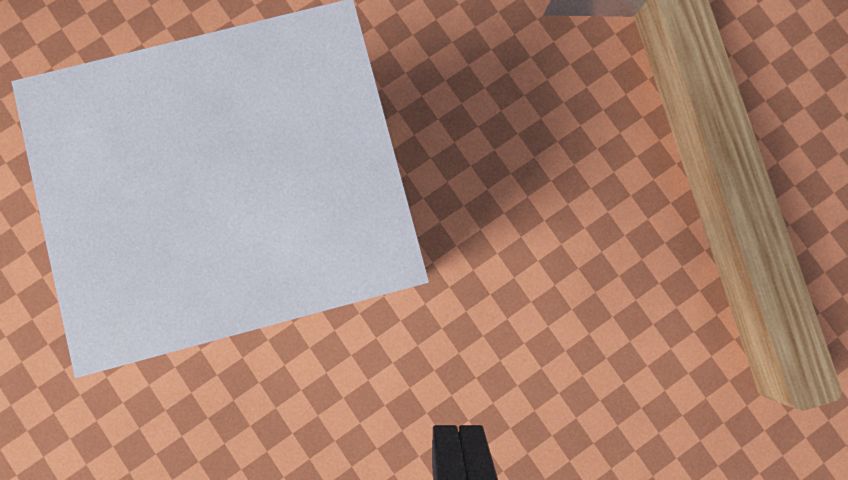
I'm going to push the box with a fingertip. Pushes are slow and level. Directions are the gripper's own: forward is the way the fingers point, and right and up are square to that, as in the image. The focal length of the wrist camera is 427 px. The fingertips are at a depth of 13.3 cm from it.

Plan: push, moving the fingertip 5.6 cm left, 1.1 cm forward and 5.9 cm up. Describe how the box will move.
It slides along with almost no turn.

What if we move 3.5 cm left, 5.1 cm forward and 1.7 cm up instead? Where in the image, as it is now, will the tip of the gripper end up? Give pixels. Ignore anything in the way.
(364, 336)
